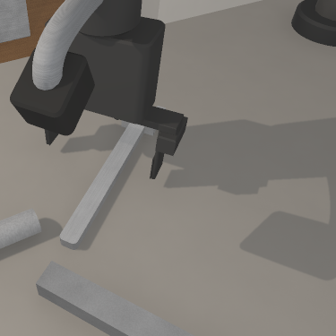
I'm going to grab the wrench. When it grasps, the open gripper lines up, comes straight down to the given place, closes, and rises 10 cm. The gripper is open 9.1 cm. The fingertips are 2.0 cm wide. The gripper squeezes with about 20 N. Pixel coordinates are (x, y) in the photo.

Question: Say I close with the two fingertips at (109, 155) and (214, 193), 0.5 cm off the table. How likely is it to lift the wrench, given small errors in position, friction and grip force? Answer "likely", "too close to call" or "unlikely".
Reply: too close to call
